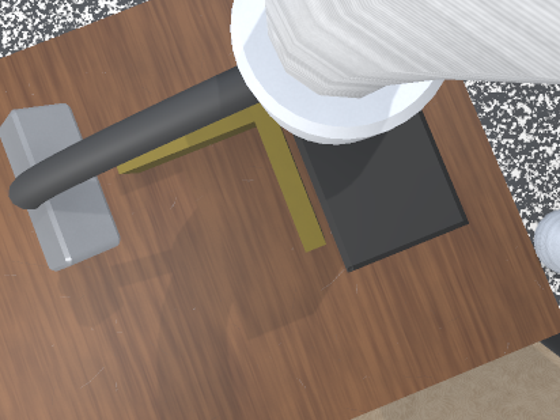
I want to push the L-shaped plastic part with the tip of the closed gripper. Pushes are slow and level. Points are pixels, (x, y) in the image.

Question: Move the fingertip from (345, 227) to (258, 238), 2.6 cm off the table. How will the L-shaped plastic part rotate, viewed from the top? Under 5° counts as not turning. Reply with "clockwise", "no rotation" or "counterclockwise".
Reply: clockwise
